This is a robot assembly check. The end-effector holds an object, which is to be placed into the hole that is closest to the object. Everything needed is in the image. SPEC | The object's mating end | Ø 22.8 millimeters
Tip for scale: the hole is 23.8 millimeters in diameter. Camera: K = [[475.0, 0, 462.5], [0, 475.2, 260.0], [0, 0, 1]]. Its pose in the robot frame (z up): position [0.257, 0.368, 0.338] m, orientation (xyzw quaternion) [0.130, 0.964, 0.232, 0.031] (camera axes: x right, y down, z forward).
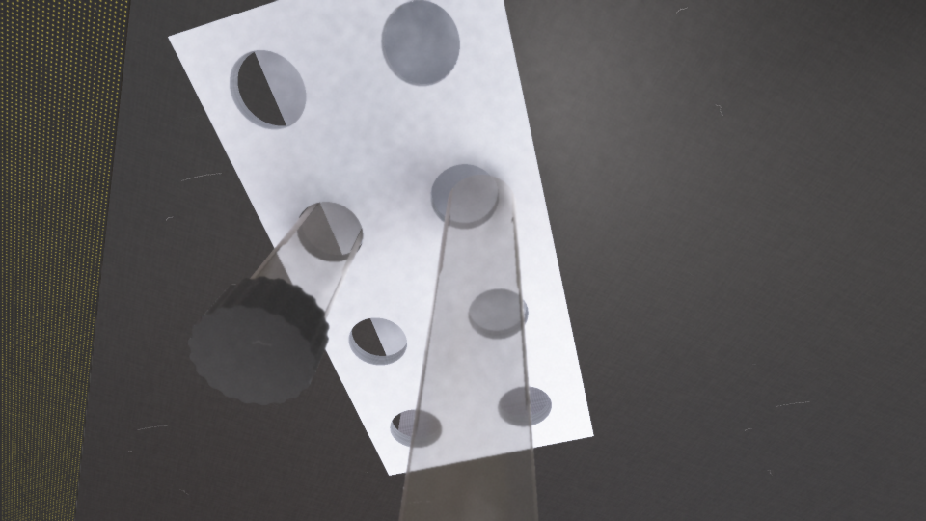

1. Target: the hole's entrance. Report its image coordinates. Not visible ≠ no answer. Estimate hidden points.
(464, 197)

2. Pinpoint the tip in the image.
(481, 203)

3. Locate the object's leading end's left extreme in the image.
(451, 204)

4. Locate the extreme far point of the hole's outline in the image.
(466, 229)

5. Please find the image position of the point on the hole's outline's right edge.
(498, 195)

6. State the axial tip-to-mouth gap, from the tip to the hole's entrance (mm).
7.7 mm

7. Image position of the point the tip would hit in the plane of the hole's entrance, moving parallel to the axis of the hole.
(480, 196)

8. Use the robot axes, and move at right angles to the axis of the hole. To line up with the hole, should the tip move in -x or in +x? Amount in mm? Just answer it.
+x, 5.6 mm

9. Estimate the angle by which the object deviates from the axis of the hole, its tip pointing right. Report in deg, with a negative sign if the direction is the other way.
3.6

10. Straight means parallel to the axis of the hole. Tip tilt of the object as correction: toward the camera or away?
As correction, the tip should be tilted 10.5° away from the camera.

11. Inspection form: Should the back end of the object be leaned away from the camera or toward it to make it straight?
The back end should be leaned 10.5° toward the camera.

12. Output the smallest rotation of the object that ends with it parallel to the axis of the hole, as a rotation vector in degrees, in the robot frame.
[10, -6, 0]

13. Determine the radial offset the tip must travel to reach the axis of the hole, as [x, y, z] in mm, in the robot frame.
[5.6, -1.0, 0.0]

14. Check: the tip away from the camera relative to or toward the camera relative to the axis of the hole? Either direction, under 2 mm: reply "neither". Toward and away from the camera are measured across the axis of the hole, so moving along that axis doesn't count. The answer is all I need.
neither

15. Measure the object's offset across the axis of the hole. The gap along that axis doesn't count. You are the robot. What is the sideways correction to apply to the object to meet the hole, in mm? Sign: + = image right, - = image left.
-5.6 mm

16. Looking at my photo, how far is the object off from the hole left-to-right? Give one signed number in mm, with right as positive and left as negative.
+5.6 mm
